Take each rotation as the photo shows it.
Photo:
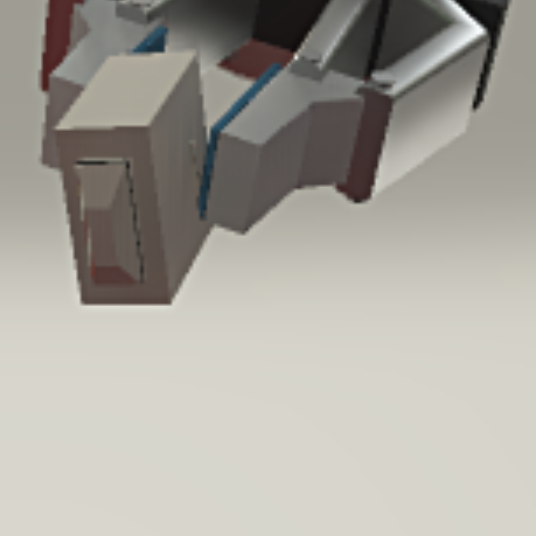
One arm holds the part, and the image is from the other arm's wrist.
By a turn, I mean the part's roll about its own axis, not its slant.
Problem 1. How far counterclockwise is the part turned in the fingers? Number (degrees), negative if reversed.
17
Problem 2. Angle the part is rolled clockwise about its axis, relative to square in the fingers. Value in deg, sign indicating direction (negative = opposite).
-17
